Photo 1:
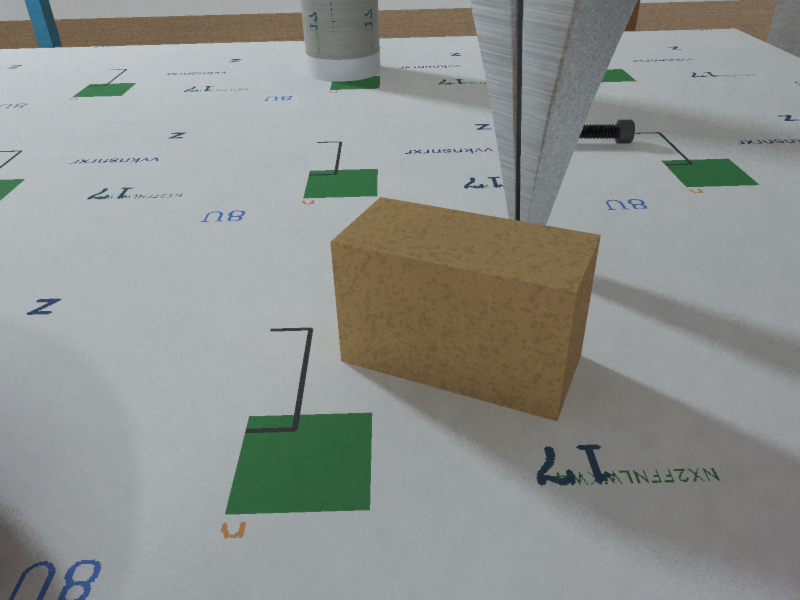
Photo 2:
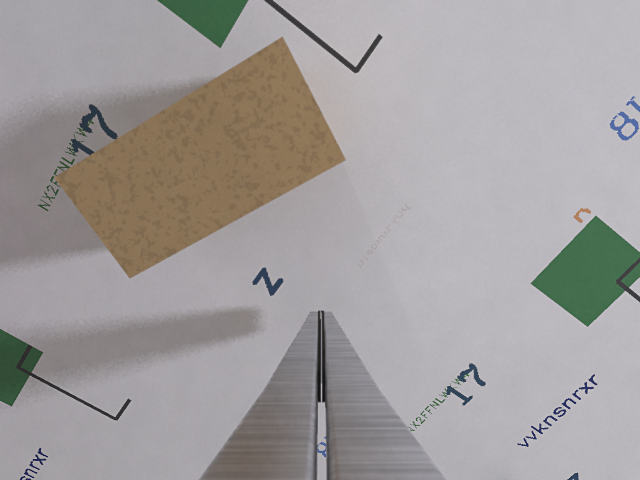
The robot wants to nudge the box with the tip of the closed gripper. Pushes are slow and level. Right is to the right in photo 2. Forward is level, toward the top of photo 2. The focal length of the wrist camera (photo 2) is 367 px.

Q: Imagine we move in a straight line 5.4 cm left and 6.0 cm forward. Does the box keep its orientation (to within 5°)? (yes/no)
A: no
